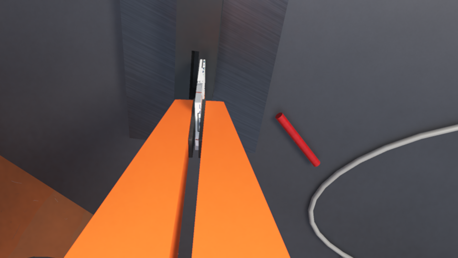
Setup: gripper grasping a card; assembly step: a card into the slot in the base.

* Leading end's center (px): [202, 82]
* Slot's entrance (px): [193, 76]
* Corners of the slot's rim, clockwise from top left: [191, 50], [199, 51], [195, 100], [188, 99]
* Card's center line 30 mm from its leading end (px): [198, 124]
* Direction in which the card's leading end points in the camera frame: [-0.01, -0.65, 0.76]
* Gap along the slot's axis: 6 mm
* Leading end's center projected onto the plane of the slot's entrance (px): [203, 77]

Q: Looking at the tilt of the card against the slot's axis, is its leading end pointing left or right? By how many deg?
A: Left, 4°

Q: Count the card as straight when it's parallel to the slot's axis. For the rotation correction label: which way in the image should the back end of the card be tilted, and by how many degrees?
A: Left, 4°

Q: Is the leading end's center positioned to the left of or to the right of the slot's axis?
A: Right

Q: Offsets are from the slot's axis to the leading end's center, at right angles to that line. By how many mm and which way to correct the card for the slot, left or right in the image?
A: 5 mm left

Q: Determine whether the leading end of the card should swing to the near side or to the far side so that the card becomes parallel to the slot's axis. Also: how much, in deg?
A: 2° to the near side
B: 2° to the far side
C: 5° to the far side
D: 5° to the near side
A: C

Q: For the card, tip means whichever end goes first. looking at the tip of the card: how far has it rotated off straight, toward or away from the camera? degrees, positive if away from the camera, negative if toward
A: -5°

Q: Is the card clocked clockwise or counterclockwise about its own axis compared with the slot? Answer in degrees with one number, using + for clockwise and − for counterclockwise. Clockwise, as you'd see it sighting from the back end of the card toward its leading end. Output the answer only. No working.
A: -3

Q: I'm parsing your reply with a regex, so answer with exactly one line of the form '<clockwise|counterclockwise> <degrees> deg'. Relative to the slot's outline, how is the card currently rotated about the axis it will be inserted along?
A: counterclockwise 3 deg
